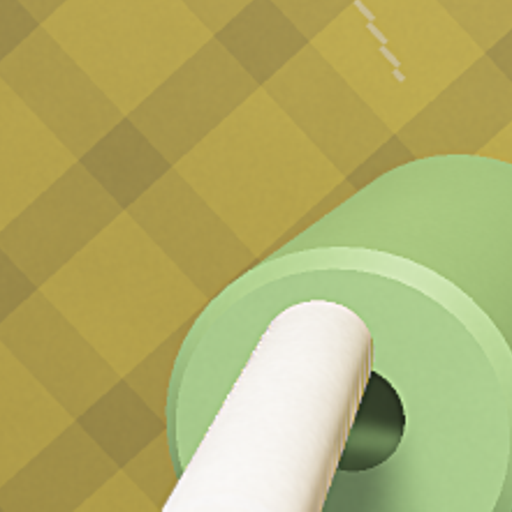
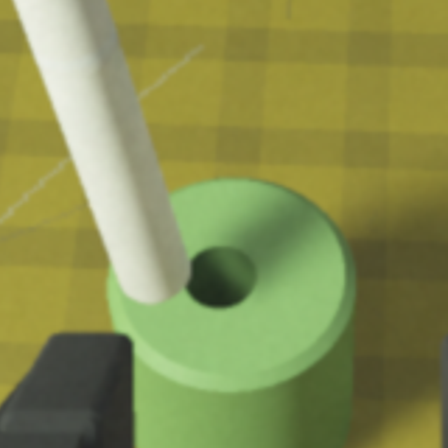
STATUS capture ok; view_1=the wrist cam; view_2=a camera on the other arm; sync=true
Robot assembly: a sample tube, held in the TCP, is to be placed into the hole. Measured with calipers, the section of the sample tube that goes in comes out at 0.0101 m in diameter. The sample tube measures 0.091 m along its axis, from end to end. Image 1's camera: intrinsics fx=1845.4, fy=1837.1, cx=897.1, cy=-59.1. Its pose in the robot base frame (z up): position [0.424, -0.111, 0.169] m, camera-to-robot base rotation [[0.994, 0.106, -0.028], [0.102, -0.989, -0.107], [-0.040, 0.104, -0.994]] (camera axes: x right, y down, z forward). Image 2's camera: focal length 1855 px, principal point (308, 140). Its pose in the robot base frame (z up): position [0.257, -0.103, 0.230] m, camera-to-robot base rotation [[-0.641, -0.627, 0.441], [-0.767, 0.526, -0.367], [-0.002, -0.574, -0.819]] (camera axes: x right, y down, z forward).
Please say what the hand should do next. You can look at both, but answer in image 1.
Tilt the sample tube's rear end 11.7° to the left, pivoting on its tip. Shift the sample tube 1.2 mm to the left and 10.4 mm toward the bottom of the picture. Then push it straight in.
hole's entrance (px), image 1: (350, 418)
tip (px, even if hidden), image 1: (318, 351)
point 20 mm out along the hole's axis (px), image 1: (272, 501)
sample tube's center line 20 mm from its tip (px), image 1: (282, 429)
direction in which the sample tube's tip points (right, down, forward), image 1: [-0.16, -0.09, 0.98]
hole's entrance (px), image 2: (220, 277)
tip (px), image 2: (156, 277)
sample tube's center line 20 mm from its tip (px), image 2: (124, 182)
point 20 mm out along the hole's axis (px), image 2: (214, 202)
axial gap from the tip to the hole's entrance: 11.1 mm
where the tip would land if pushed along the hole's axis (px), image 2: (162, 317)
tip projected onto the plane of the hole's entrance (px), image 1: (358, 314)
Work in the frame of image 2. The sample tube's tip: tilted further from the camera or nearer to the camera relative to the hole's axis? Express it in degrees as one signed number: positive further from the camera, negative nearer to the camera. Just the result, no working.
-8.9
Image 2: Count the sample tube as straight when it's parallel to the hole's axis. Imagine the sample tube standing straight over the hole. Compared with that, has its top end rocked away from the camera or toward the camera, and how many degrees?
Away from the camera, 8.9 degrees.
